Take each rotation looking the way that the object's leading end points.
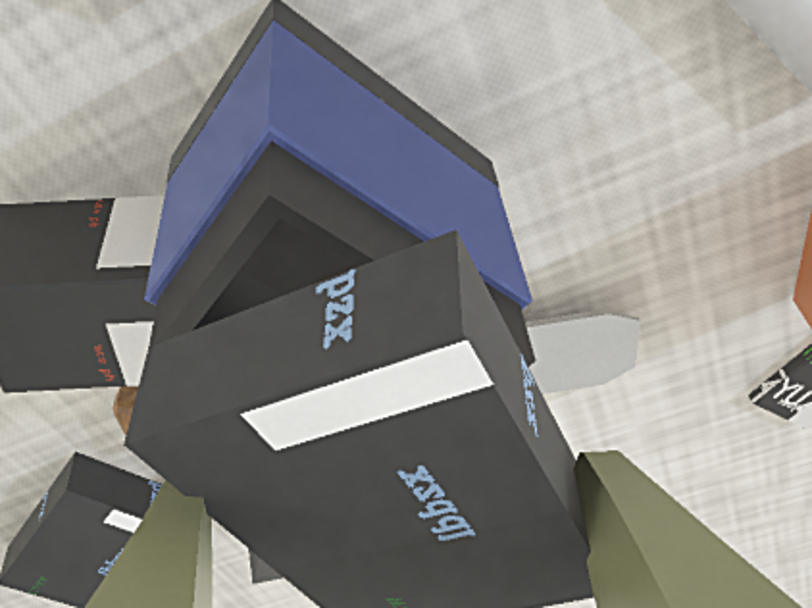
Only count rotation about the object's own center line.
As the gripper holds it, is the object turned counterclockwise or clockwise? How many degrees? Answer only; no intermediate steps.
counterclockwise, 29°
